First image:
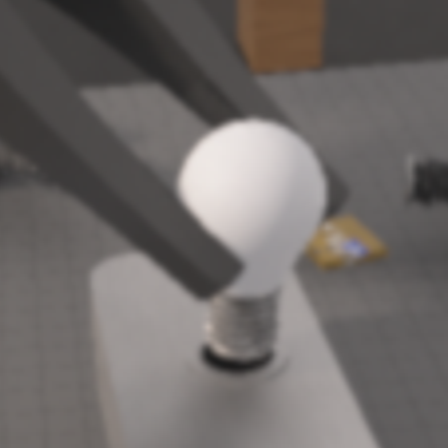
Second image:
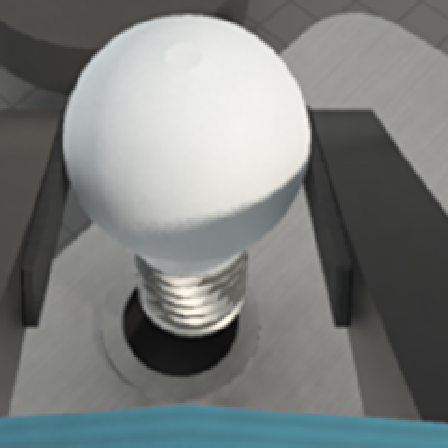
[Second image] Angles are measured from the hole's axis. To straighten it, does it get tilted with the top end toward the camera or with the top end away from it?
Top toward
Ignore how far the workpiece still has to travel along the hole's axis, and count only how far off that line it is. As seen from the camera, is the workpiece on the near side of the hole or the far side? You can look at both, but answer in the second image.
far
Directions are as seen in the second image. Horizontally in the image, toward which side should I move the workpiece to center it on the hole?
The left.
